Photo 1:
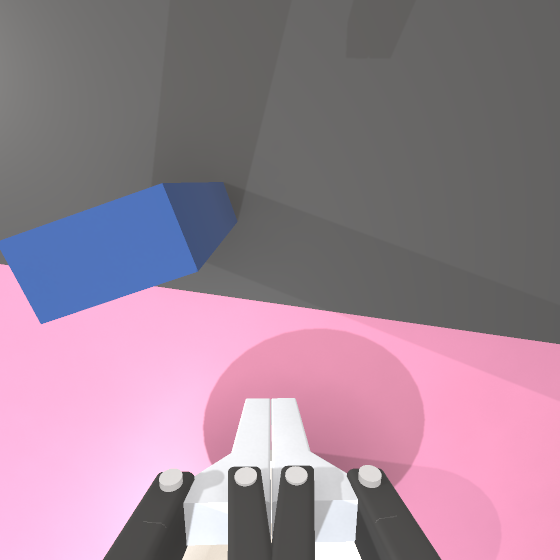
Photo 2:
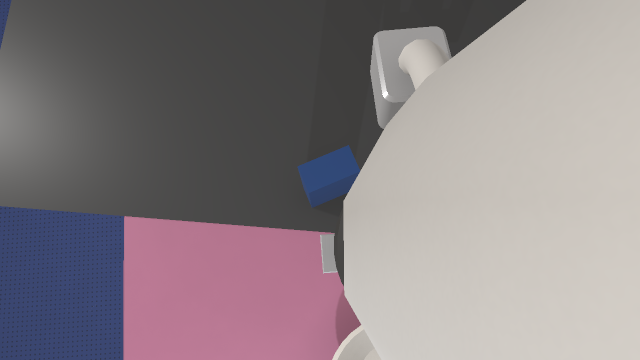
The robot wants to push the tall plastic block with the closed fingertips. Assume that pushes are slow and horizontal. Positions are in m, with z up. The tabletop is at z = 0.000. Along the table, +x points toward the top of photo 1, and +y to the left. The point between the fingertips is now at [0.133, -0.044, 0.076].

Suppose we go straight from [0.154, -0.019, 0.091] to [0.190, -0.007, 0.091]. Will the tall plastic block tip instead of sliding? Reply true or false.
true
